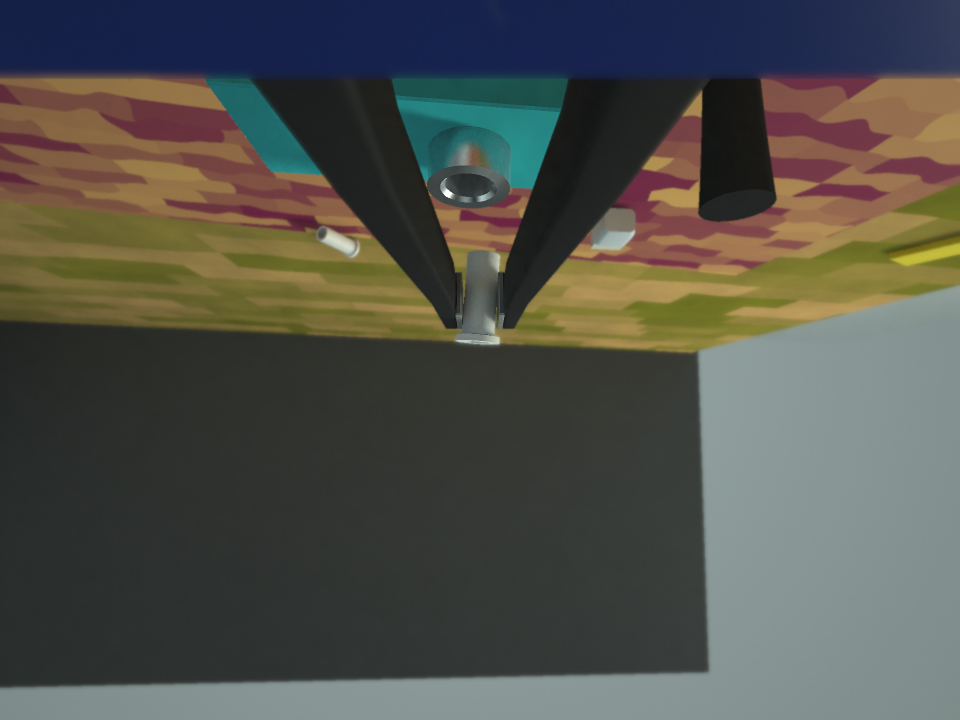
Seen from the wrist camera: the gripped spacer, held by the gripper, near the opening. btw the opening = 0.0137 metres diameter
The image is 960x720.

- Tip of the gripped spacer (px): (483, 255)
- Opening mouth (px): (468, 188)
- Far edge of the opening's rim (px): (468, 200)
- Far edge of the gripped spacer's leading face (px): (483, 259)
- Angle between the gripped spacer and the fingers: 99 degrees
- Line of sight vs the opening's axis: 61 degrees
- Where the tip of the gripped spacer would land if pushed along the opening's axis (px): (484, 220)
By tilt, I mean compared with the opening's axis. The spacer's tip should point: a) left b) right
a
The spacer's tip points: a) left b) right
b
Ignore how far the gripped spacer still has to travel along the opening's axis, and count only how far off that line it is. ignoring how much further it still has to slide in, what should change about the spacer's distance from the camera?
make it closer
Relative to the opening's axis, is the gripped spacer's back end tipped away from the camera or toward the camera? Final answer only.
Away
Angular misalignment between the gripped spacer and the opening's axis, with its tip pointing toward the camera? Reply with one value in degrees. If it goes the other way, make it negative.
5
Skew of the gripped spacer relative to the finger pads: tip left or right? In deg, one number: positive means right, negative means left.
4
